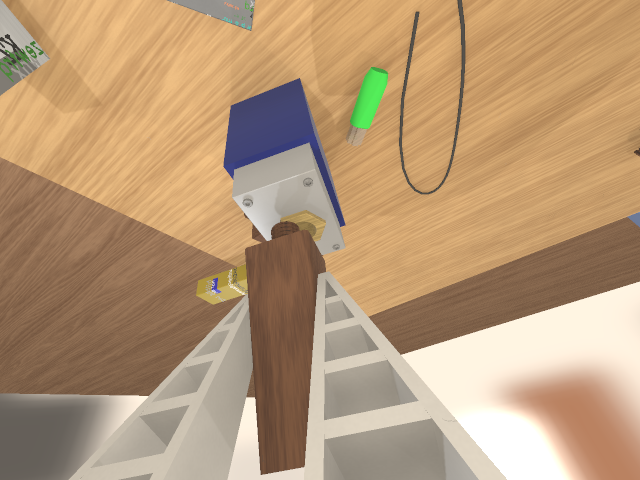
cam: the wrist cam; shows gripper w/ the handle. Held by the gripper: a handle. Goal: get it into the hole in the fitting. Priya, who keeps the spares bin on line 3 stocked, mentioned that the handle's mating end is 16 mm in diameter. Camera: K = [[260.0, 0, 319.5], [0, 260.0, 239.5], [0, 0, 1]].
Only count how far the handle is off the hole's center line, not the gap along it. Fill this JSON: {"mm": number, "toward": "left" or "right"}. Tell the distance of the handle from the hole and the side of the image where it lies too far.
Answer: {"mm": 9.0, "toward": "left"}
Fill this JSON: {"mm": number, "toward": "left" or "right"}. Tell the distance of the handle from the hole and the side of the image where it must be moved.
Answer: {"mm": 9.0, "toward": "right"}
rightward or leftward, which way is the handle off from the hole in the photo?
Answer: leftward
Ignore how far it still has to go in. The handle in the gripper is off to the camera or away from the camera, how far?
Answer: To the camera, 6.5 mm.
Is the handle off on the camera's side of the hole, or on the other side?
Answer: the camera's side
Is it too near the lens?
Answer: Yes
